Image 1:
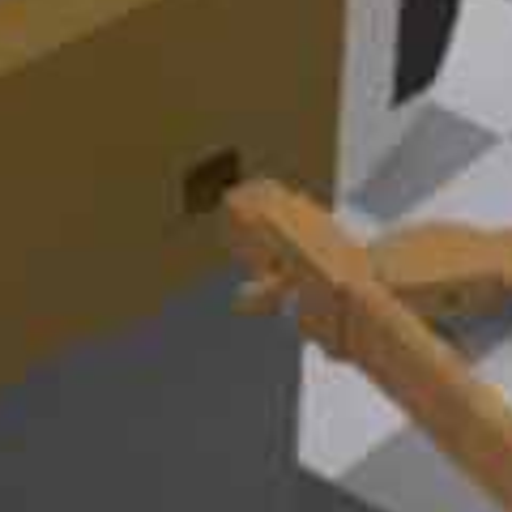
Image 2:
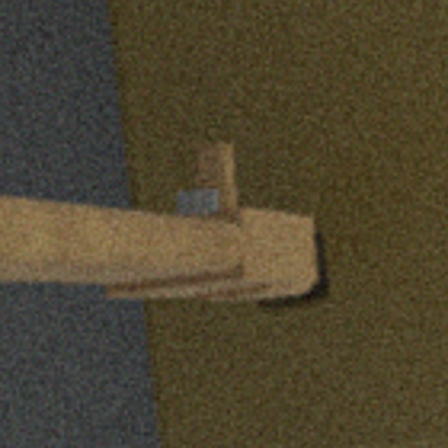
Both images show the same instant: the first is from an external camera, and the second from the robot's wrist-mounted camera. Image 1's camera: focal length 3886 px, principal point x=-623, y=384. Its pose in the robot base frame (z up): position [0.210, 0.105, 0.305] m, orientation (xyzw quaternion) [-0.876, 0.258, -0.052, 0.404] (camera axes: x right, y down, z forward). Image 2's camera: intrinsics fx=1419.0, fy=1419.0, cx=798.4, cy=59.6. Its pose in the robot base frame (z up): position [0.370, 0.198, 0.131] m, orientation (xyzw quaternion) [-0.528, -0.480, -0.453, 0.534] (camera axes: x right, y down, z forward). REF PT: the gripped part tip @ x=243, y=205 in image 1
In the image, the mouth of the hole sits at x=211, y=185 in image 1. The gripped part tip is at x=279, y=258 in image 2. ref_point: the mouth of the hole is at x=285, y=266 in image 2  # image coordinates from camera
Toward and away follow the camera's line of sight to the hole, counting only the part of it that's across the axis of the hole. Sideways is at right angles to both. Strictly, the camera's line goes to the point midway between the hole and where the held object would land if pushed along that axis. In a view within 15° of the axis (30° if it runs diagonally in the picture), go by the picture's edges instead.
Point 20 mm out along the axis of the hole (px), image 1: x=371, y=308
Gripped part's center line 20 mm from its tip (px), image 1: x=379, y=337
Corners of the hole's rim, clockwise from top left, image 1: x=184, y=172, x=240, y=143, x=238, y=198, x=183, y=226
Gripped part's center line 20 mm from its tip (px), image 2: x=151, y=250
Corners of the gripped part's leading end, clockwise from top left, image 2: x=246, y=231, x=307, y=223, x=311, y=284, x=250, y=292
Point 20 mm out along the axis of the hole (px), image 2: x=158, y=308
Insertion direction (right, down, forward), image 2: [0.02, 0.02, 1.00]
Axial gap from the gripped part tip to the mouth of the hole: 5.3 mm
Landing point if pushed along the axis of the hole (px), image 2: x=306, y=249
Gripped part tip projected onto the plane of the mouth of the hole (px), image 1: x=202, y=174

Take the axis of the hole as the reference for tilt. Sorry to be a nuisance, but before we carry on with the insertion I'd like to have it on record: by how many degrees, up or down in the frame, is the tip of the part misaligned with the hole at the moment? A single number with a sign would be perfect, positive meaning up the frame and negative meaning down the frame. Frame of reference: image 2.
-7°

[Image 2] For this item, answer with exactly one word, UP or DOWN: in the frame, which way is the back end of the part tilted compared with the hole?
UP

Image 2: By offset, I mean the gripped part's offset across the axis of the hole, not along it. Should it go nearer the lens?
No

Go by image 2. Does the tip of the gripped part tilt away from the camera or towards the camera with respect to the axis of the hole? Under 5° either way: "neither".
neither

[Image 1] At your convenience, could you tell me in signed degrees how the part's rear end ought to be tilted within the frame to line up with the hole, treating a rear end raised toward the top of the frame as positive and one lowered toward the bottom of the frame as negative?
+5°

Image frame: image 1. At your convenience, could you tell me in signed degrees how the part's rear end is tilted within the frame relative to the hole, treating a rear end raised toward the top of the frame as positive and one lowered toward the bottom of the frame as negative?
-5°
